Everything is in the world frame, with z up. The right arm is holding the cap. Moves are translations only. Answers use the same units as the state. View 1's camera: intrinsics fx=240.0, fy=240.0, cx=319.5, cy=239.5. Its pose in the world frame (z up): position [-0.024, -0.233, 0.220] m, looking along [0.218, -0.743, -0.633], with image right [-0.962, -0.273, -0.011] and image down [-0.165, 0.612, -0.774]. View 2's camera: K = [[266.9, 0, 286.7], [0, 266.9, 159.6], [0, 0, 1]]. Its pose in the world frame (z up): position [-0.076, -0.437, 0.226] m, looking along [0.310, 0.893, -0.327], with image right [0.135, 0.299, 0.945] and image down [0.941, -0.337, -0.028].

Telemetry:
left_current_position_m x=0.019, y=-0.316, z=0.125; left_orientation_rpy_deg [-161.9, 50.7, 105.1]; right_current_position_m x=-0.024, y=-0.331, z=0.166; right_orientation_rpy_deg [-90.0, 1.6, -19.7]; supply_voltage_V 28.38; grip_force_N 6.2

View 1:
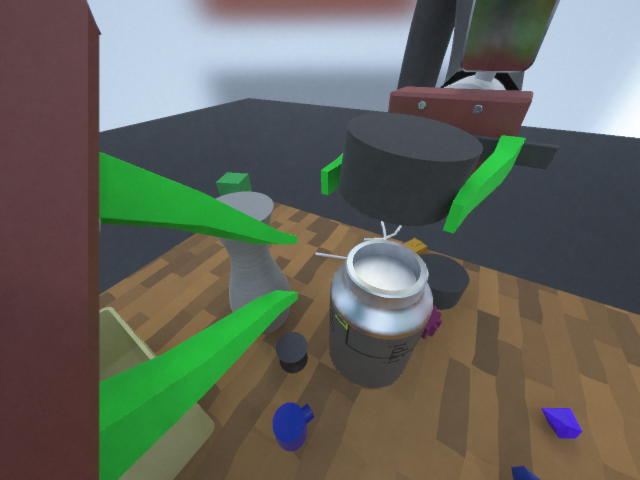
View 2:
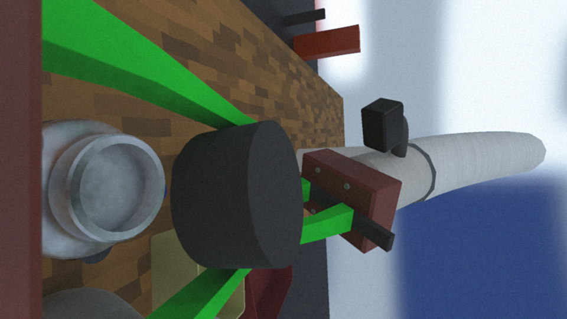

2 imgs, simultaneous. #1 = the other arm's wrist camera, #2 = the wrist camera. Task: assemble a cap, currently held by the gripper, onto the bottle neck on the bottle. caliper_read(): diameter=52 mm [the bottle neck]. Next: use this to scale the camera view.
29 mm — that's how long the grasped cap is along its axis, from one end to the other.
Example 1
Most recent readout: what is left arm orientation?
[-161.9, 50.7, 105.1]
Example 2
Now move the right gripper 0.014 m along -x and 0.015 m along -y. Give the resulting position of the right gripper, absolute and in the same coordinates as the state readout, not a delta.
x=-0.038, y=-0.346, z=0.166
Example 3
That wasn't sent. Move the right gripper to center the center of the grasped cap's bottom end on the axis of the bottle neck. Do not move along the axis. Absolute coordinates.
x=-0.029, y=-0.331, z=0.166
